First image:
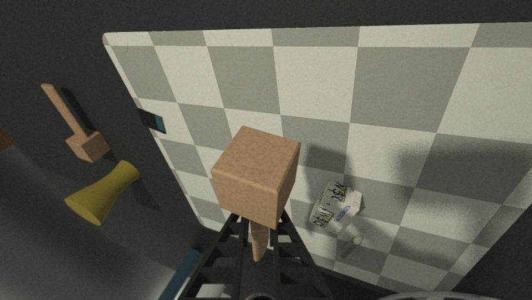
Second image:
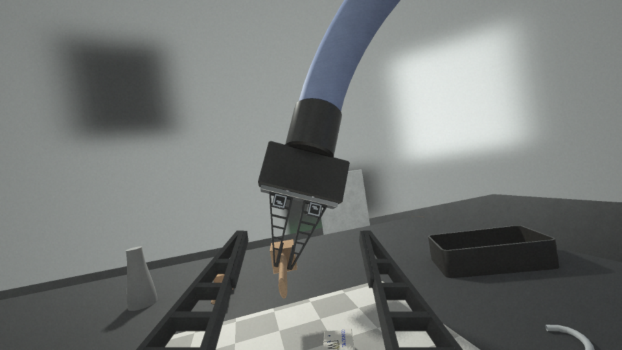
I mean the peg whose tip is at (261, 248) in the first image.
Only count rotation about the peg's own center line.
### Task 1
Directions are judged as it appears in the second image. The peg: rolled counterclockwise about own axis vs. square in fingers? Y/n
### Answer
Yes
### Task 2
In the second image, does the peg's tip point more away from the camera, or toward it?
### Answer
Toward
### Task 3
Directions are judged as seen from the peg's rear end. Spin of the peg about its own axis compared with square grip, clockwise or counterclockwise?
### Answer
Clockwise
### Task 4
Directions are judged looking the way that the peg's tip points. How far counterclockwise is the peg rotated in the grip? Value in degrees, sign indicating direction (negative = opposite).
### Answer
-23
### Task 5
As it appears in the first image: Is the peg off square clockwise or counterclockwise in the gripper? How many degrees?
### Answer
Clockwise, 23°
